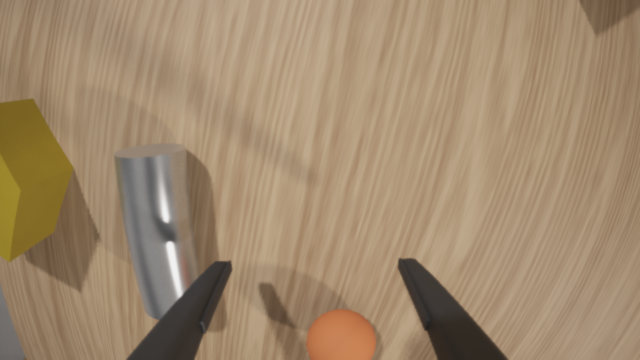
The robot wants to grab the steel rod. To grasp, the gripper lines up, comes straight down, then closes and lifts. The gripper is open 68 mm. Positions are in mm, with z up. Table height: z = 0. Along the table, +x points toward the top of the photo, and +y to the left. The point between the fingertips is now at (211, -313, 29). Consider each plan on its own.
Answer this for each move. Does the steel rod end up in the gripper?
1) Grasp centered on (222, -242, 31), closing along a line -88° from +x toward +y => No.
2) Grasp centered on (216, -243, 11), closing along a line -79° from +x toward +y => Yes.
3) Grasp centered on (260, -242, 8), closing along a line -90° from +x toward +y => No.
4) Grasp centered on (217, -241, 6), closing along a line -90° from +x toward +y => Yes.
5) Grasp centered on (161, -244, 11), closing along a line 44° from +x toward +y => No.
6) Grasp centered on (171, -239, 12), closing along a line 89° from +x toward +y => No.
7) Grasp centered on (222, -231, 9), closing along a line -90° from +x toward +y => Yes.
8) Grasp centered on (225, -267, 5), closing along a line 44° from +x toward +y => No.
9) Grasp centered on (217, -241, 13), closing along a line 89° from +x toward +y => Yes.
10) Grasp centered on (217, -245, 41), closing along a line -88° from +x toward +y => No.
